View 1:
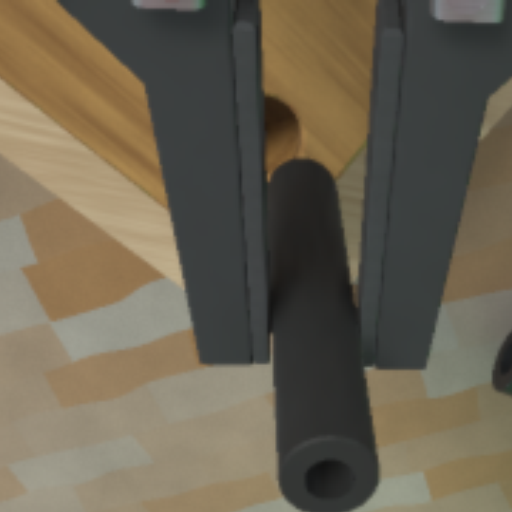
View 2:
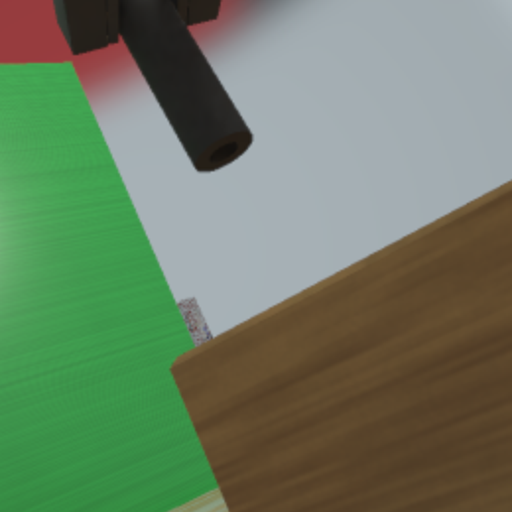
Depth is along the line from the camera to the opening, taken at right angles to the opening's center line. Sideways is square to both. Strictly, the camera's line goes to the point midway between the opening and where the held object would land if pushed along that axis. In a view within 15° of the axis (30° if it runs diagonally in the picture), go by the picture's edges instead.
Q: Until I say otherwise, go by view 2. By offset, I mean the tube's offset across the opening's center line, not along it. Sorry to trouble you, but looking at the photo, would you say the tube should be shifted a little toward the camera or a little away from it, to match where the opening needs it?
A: away
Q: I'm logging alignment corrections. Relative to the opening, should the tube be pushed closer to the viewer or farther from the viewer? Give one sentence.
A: It should be pushed farther from the viewer.
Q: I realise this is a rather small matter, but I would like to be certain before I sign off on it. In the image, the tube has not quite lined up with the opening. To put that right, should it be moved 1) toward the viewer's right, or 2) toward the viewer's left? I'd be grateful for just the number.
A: 1
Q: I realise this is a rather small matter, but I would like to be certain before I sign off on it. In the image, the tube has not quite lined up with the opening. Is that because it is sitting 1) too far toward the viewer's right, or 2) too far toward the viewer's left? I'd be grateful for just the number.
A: 2
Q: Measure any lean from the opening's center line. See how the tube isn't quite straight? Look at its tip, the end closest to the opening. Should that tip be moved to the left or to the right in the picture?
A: Left
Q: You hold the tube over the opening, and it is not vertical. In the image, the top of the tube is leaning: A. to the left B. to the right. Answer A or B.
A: A
